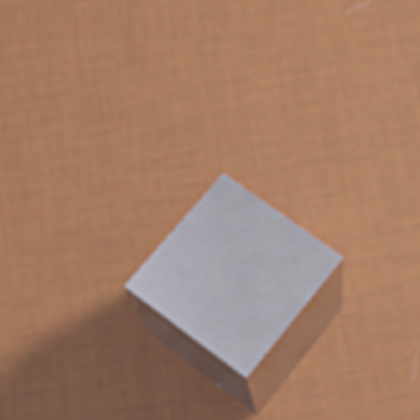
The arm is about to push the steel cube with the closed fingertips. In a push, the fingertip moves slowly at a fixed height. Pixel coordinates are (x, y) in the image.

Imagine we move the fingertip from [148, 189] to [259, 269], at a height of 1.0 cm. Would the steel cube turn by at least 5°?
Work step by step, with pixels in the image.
In the image, it goes mostly right.
The center of mass is at [240, 297]. Projected to the push's height, it's at [243, 308].
The push's line passes above the center of mass.
Pushing right, above the center of mass, turns it clockwise.
Answer: Yes
